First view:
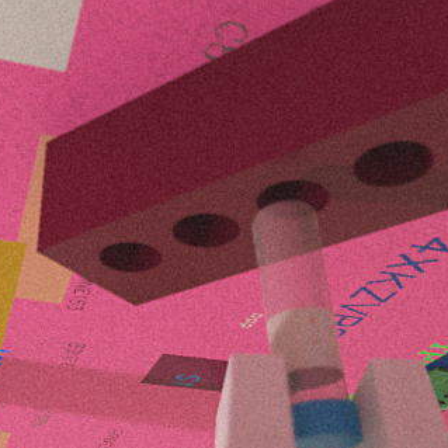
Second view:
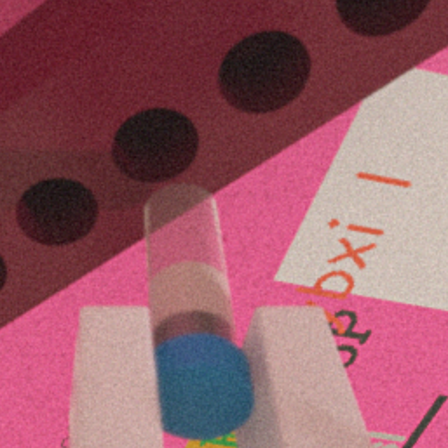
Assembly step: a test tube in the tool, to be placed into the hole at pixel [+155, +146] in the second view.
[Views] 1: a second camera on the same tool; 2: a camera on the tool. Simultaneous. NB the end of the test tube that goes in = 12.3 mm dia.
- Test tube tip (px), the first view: (283, 216)
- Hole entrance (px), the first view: (292, 200)
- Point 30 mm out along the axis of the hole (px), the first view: (300, 332)
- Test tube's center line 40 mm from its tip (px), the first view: (314, 411)
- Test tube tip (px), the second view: (180, 209)
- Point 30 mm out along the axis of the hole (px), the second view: (180, 248)
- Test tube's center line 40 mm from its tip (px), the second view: (196, 371)
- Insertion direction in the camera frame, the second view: [0.00, -0.62, 0.79]
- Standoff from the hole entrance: 8.6 mm
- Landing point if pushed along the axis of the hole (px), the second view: (173, 183)
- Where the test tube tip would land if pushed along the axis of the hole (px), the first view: (281, 179)
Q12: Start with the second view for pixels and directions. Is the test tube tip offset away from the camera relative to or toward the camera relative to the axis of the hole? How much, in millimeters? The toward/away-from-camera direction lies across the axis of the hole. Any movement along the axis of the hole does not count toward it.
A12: Away, 8.4 mm
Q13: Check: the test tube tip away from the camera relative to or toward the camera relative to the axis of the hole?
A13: Away
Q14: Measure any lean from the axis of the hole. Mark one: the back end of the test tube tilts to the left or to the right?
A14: left
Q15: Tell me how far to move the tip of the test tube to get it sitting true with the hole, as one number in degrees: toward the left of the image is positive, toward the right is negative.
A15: 5°
